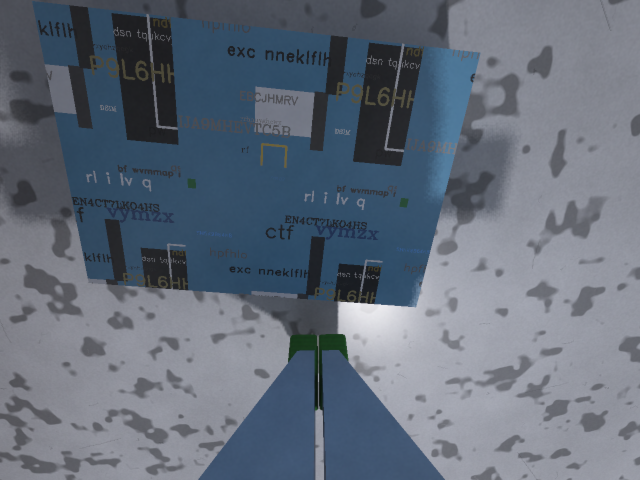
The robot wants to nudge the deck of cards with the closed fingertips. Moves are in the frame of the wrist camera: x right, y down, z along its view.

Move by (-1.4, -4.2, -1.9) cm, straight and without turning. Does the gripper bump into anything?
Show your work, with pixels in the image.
Path of the gripper's tip: (318, 351) to (266, 220)
Height above the table: 1.0 cm to 1.0 cm
After 1.9 cm, a finger hits the deck of cards at (328, 298).
Answer: Yes.
